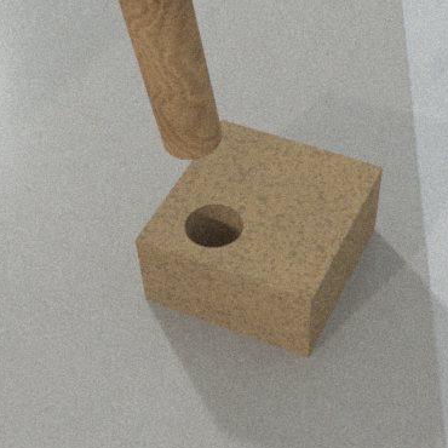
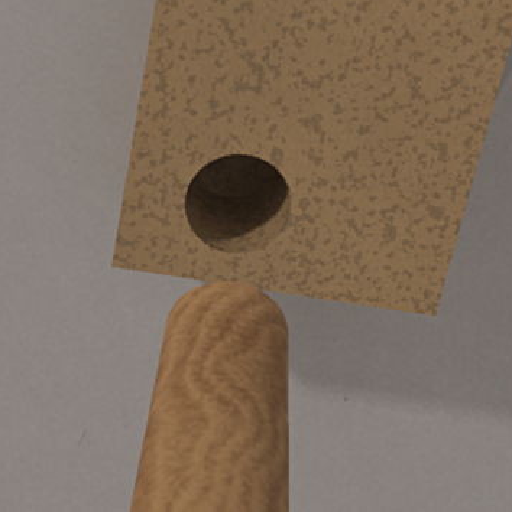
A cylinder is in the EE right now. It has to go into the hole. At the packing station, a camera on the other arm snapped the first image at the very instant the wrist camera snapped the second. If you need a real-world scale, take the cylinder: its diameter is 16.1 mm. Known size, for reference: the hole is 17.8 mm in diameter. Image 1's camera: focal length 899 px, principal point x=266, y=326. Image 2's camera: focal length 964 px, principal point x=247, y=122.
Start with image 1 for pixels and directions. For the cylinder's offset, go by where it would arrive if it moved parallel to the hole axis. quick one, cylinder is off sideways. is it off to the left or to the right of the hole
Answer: to the left
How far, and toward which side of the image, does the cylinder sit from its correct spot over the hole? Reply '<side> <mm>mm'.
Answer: left 4mm
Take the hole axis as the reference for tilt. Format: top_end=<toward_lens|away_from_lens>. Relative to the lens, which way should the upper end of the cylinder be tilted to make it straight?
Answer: top_end=away_from_lens
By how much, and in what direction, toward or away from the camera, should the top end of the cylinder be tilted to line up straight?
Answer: 5° away from the camera
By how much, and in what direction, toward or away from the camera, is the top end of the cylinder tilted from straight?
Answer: 5° toward the camera
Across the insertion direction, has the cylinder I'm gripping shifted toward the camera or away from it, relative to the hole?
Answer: It has shifted toward the camera.
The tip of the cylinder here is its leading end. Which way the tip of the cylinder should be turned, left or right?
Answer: It should be turned to the left.
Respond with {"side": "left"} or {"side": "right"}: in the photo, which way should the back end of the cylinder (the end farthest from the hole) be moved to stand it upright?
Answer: {"side": "right"}
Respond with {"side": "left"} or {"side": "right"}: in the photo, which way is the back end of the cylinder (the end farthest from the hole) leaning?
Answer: {"side": "left"}
